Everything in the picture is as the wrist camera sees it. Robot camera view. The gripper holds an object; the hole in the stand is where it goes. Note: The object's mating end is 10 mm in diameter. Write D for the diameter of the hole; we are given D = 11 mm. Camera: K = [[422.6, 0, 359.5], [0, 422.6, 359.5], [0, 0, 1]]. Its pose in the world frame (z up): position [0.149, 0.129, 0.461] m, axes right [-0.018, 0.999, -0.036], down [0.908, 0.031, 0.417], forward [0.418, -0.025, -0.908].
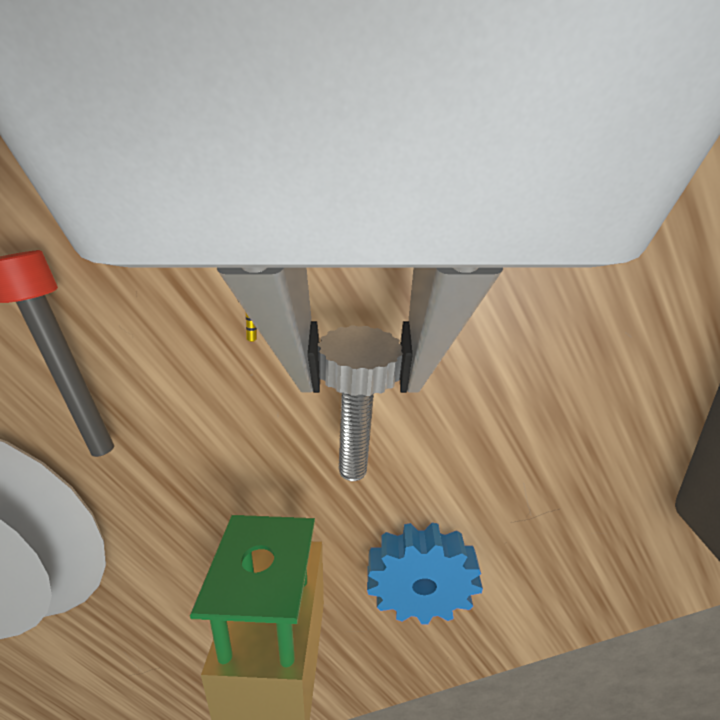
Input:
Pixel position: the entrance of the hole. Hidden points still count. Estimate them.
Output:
(257, 558)
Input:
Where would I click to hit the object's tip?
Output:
(352, 470)
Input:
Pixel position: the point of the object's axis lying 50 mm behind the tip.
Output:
(360, 345)
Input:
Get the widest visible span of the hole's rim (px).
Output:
34 px
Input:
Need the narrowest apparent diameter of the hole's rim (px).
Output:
26 px
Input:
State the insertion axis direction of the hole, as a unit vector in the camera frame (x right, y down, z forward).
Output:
[-0.02, 0.91, 0.42]
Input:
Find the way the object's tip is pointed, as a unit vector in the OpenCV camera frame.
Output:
[-0.06, 0.84, 0.54]
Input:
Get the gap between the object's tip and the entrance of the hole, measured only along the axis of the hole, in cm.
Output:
2.66 cm
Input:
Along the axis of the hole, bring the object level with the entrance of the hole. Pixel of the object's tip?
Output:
(351, 528)
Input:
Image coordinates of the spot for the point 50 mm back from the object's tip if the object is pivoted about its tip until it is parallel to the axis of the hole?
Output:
(354, 335)
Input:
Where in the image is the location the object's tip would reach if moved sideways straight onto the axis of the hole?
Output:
(250, 497)
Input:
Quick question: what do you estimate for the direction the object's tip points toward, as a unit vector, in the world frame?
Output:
[0.99, -0.04, -0.14]
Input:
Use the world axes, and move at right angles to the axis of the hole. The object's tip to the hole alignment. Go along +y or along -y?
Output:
-y
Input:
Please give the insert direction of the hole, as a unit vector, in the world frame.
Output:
[1.00, 0.00, 0.00]
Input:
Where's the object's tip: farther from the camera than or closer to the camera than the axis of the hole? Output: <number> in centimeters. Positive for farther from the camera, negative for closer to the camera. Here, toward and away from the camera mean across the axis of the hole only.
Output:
0.88
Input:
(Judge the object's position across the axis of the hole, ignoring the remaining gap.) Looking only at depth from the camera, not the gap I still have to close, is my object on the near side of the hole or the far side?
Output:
It's on the far side.
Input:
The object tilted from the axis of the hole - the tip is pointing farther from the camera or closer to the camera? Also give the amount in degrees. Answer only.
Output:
farther, 8°
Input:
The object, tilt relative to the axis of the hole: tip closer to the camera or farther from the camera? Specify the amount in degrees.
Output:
farther, 8°
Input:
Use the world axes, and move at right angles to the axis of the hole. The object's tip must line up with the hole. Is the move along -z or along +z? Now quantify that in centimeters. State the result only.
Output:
+z, 1.48 cm
